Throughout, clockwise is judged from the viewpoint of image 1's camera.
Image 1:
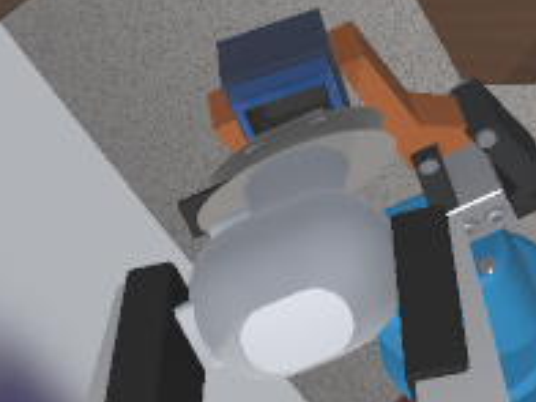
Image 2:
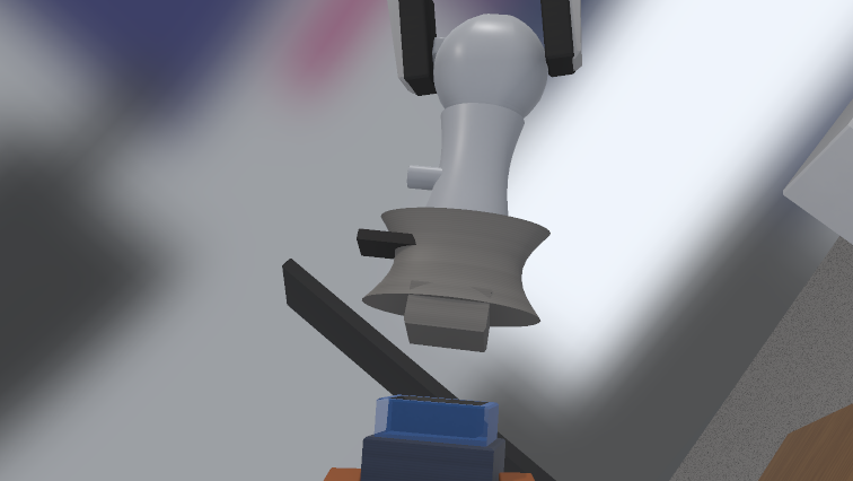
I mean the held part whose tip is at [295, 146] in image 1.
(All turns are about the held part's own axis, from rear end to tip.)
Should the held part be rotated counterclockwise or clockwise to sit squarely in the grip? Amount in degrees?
9° clockwise

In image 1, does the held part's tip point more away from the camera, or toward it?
Away
